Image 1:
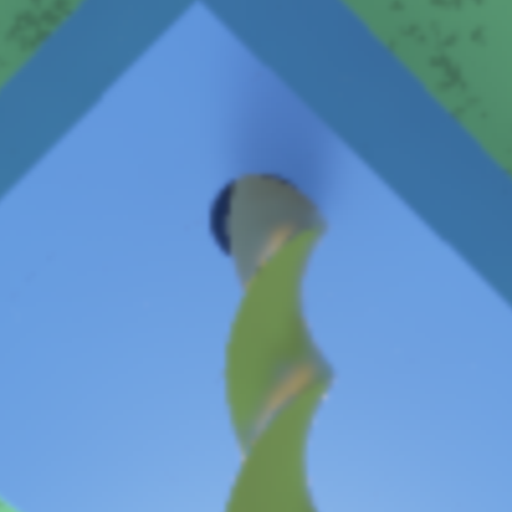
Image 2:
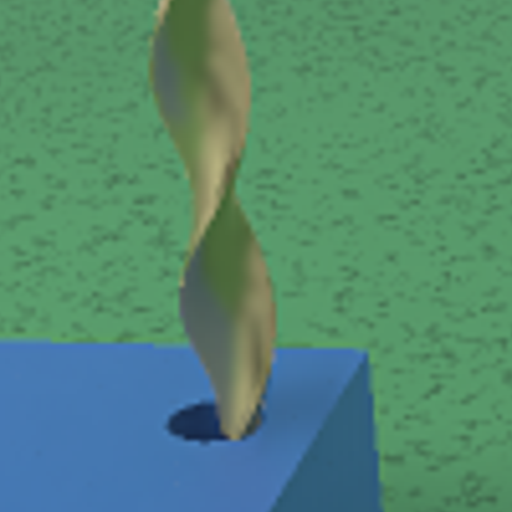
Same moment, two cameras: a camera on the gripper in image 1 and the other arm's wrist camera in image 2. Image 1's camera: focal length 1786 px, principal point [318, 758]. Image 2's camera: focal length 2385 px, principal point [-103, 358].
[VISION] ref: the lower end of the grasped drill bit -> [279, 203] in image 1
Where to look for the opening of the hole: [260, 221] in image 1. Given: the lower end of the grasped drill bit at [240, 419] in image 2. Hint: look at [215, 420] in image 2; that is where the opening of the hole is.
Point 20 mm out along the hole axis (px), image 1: [257, 318]
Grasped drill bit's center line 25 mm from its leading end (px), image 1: [280, 330]
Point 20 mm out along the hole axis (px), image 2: [197, 265]
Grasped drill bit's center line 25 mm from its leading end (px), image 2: [217, 224]
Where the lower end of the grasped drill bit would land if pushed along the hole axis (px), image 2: [240, 421]
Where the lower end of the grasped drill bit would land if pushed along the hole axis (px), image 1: [279, 202]
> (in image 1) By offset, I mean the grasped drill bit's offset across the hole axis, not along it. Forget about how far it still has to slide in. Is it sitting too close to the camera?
Yes
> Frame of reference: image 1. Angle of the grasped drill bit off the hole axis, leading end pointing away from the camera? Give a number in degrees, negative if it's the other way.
-1
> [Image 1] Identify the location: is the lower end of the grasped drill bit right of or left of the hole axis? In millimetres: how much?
2.0 mm right
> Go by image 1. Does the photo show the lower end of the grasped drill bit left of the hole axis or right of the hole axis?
Right
